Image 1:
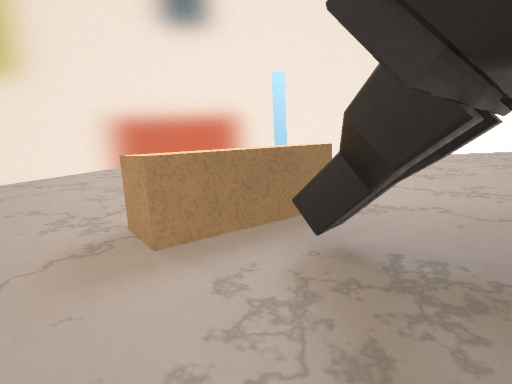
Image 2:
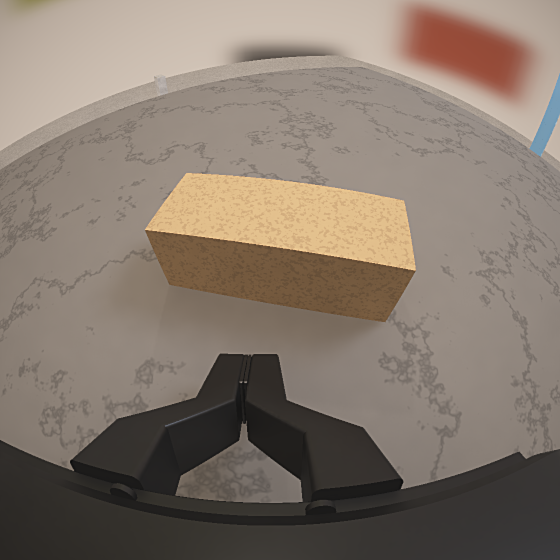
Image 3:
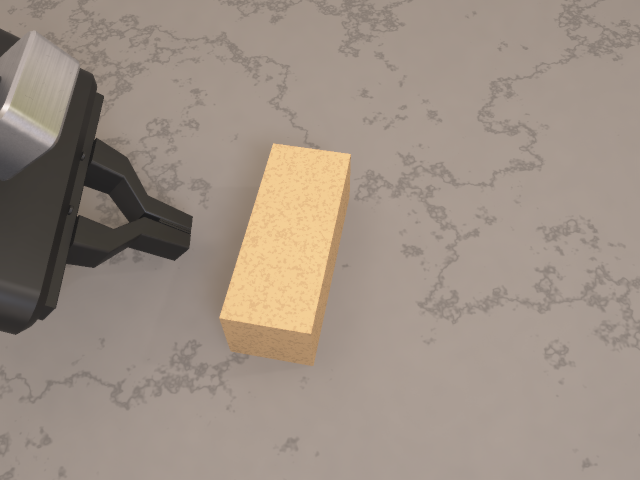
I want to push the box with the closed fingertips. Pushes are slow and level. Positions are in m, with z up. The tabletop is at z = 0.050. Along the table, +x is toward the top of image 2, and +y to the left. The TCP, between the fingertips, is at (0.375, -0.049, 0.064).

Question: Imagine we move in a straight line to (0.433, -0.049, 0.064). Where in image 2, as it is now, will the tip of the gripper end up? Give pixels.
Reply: (255, 258)

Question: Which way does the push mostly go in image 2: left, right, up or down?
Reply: up

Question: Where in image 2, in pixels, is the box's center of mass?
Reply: (281, 242)

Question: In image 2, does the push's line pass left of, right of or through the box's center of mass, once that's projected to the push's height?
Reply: Left of it

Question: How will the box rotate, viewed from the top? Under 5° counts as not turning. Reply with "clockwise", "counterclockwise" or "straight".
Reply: clockwise

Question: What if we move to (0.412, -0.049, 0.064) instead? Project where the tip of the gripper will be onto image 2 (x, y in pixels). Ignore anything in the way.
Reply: (253, 295)

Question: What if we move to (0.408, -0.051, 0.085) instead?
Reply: (255, 271)
